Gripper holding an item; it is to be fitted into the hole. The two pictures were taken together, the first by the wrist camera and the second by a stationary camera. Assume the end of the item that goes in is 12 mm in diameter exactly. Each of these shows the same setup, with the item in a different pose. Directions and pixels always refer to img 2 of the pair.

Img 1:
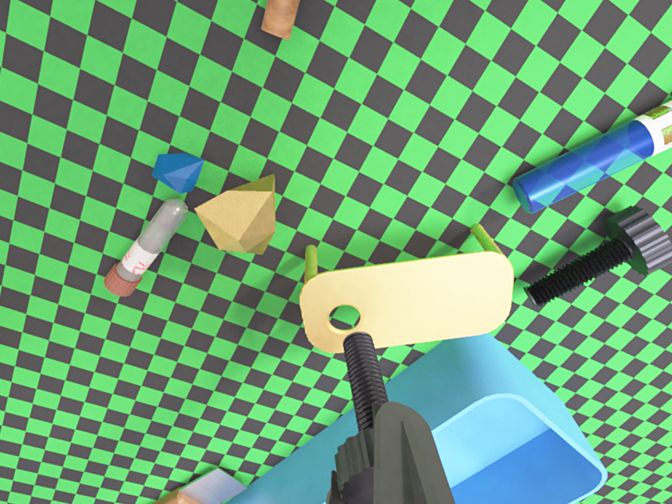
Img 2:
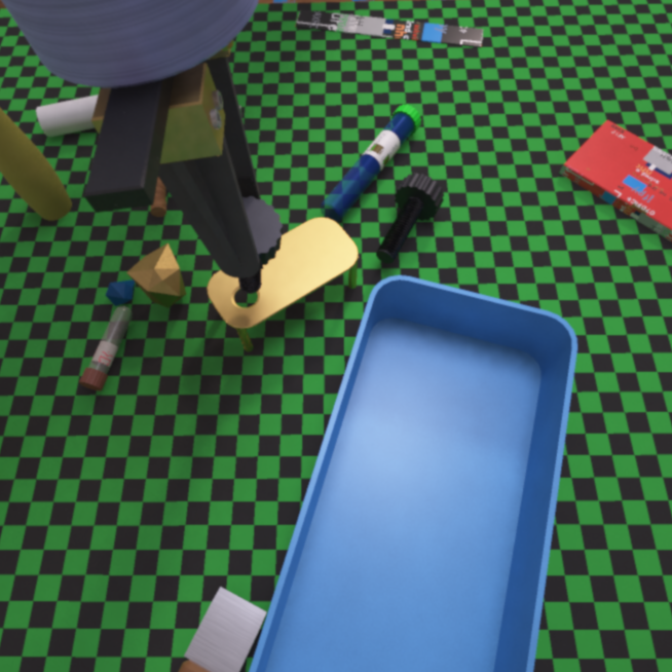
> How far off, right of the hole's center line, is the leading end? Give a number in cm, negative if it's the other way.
0.4
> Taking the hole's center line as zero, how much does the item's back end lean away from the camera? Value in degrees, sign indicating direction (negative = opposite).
-8.1
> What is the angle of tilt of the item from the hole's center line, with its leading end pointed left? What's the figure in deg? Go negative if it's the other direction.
6.0
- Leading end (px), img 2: [250, 283]
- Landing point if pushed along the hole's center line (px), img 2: [253, 295]

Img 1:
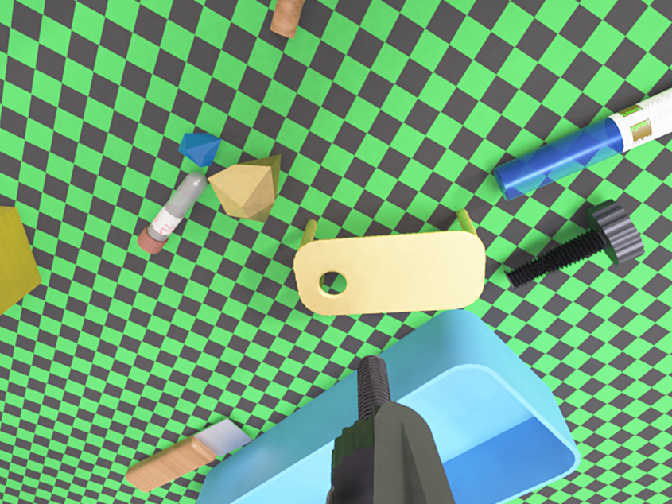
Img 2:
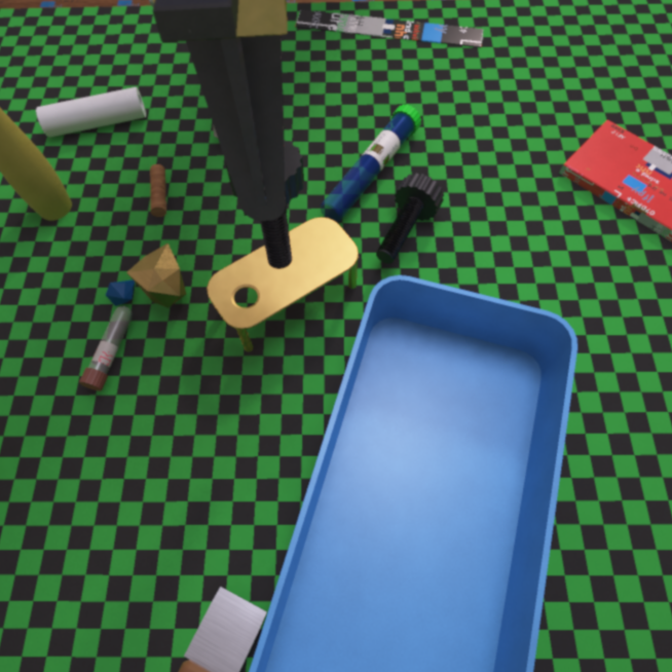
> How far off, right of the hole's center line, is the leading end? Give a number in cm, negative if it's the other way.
2.1
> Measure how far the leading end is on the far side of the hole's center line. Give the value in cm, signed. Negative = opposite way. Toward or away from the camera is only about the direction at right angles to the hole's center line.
-0.9
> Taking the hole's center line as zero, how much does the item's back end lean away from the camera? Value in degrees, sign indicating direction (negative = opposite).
7.7
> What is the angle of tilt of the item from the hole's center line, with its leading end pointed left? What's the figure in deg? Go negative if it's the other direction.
1.8
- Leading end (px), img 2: [280, 260]
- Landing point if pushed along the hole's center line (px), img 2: [287, 301]

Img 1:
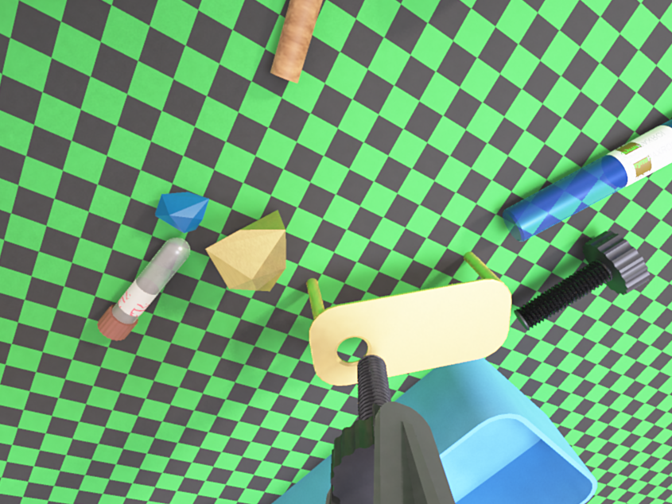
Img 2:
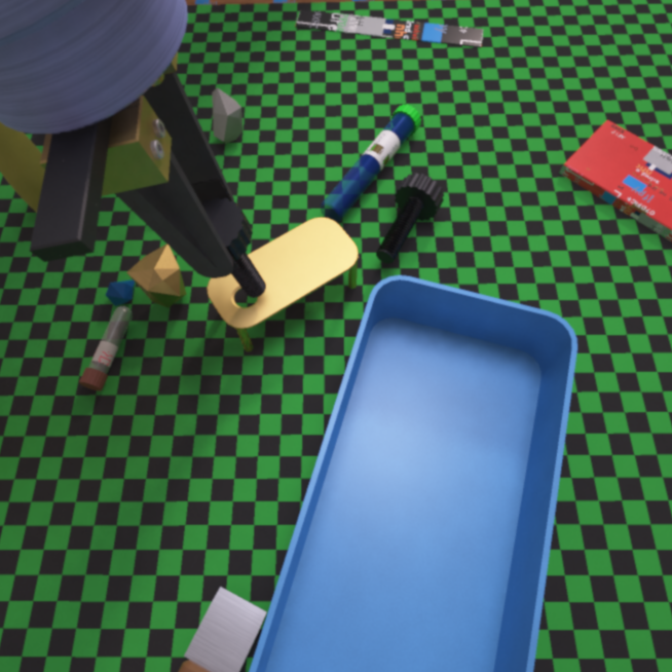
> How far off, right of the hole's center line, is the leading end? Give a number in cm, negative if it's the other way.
0.6
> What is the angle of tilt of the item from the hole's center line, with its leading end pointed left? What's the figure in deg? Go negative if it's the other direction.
-10.9
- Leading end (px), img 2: [255, 288]
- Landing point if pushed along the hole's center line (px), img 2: [257, 295]

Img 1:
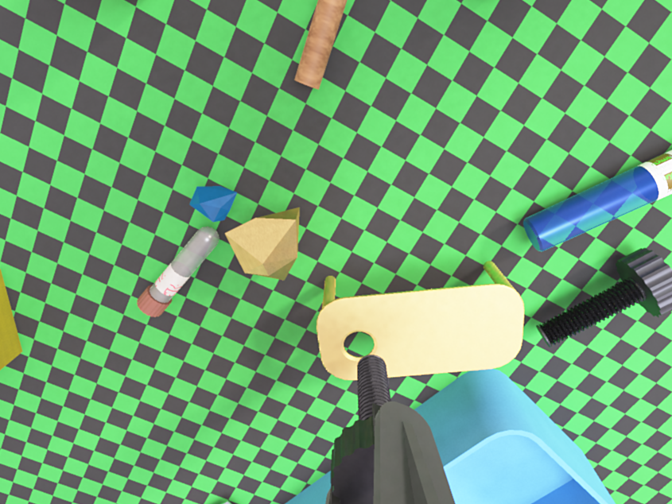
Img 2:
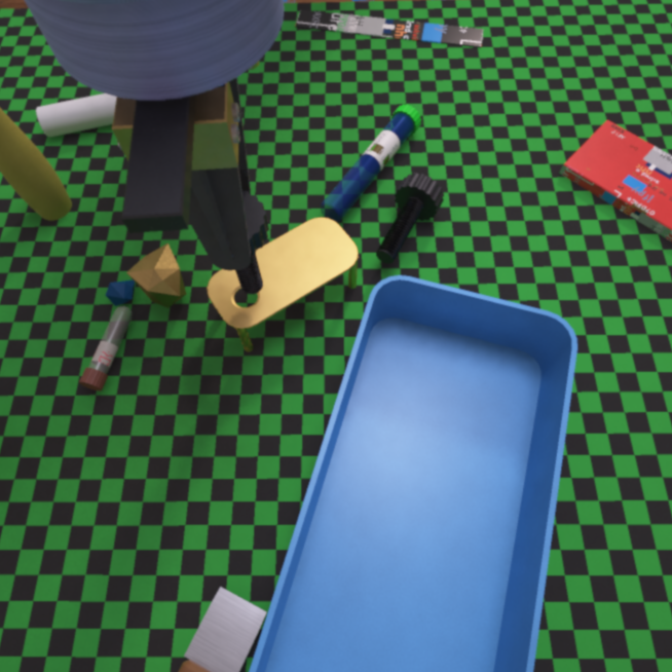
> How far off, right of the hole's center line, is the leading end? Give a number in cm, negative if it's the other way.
0.5
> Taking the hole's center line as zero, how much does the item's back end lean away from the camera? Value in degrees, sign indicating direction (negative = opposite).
0.0
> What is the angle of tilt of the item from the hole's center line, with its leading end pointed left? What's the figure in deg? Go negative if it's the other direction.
0.0
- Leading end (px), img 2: [252, 285]
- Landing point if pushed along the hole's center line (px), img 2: [255, 296]
